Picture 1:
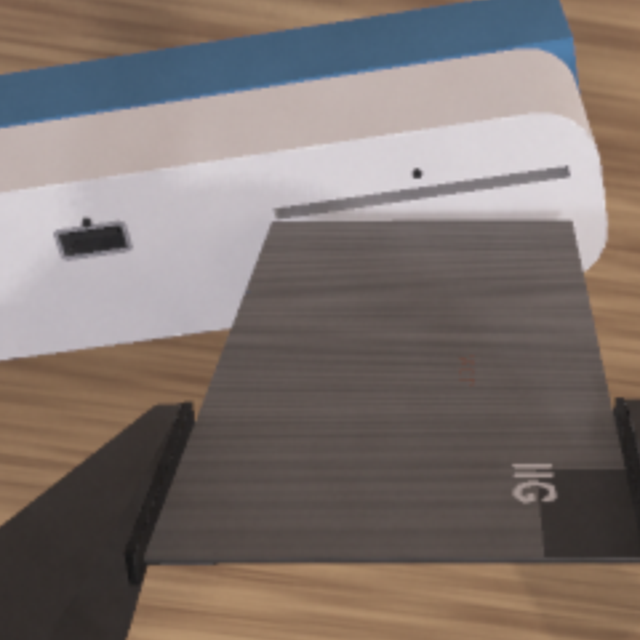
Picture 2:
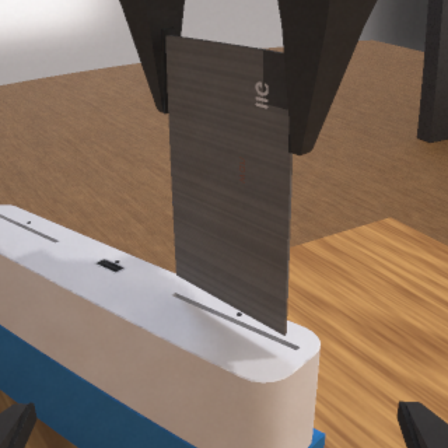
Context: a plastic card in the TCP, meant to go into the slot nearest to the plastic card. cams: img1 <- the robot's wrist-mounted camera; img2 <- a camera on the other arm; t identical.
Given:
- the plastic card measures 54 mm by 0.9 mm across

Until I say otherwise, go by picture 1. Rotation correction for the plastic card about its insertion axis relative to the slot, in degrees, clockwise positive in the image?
-8.4

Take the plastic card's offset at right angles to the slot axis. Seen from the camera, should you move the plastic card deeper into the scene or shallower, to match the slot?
Shallower
